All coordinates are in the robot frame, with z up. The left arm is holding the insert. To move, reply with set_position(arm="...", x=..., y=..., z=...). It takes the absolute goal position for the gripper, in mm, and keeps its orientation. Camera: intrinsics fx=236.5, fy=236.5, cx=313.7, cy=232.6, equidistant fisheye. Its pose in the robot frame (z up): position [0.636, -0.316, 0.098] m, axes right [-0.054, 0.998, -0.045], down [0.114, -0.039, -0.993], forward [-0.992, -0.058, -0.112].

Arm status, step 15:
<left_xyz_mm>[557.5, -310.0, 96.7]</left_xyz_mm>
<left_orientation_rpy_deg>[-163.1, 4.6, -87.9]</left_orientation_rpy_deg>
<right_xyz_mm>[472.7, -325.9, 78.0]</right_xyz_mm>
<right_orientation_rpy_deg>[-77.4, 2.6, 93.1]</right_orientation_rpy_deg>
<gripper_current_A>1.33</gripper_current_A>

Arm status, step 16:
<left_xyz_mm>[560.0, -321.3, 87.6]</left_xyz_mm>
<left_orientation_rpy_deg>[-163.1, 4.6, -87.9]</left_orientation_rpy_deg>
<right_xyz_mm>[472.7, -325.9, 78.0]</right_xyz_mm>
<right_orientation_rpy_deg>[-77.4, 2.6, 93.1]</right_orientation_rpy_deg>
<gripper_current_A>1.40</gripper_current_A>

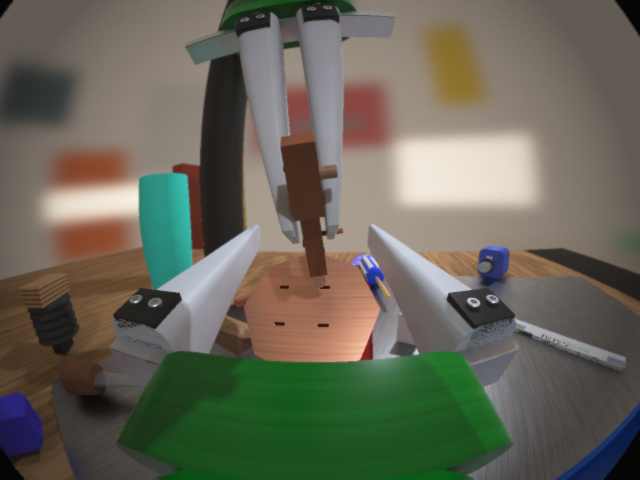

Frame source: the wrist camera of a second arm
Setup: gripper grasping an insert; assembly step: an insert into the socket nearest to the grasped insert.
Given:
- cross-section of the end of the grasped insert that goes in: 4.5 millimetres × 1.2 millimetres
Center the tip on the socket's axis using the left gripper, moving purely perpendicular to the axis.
set_position(arm="left", x=557.4, y=-320.2, z=90.2)
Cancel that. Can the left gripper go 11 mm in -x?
set_position(arm="left", x=549.0, y=-321.3, z=87.6)
